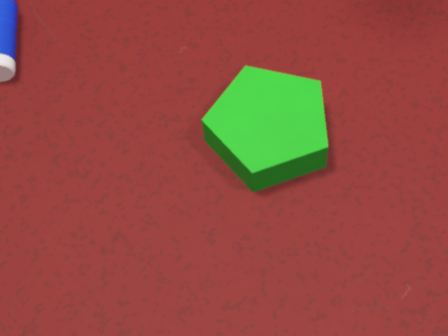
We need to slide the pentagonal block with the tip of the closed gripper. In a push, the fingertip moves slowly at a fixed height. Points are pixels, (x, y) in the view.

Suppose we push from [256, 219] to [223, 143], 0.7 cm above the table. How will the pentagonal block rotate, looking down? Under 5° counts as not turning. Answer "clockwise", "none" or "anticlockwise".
clockwise
